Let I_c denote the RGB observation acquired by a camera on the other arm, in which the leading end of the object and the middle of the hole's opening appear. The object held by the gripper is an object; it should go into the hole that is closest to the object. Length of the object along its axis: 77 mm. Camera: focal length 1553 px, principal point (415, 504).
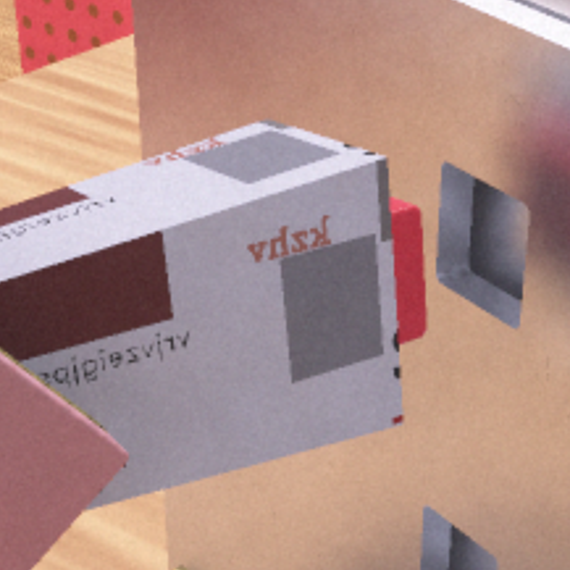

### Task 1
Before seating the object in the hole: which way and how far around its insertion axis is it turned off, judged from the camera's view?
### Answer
counterclockwise 8°
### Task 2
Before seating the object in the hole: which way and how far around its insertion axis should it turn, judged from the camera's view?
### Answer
clockwise 8°
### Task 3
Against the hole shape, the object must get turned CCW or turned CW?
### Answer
CW
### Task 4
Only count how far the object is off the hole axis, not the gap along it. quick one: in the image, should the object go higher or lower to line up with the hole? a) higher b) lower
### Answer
b
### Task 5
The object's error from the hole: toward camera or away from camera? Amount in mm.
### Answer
Away from camera, 0.9 mm.
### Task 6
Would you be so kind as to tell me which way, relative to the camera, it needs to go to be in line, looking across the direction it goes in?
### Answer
Toward the camera
